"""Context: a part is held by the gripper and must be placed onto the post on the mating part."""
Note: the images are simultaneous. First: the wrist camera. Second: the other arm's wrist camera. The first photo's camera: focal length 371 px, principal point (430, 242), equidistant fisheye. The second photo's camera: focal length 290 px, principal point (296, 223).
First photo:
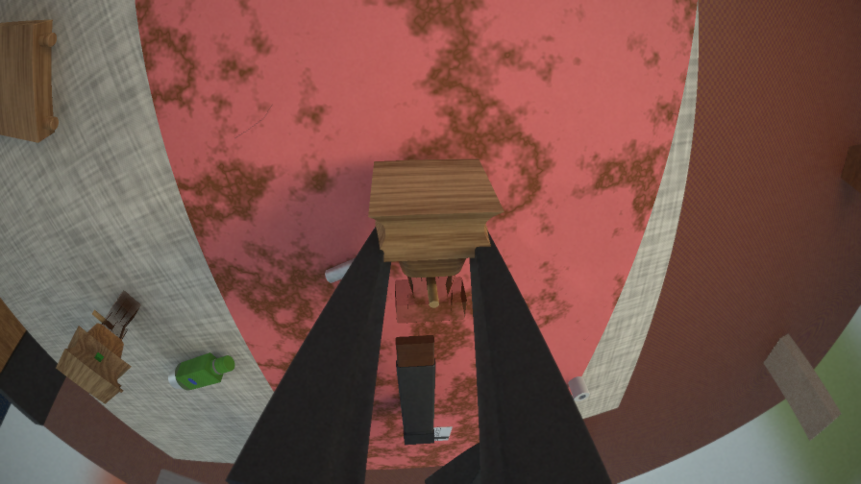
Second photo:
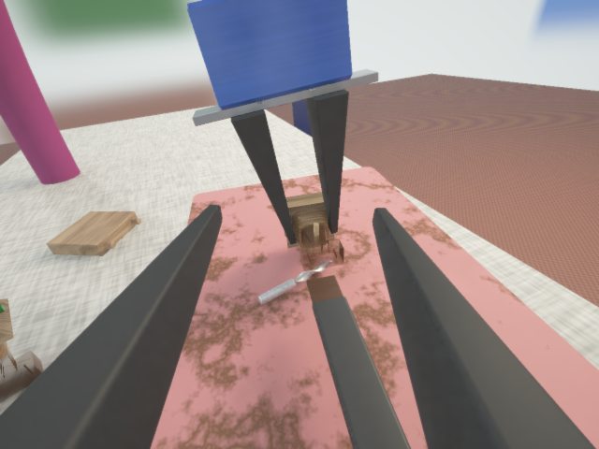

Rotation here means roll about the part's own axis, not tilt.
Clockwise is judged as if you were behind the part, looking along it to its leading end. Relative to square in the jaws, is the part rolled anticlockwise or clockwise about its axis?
Anticlockwise

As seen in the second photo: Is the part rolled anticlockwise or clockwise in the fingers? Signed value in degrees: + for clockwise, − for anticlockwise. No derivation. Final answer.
6

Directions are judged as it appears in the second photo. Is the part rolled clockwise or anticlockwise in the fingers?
Clockwise
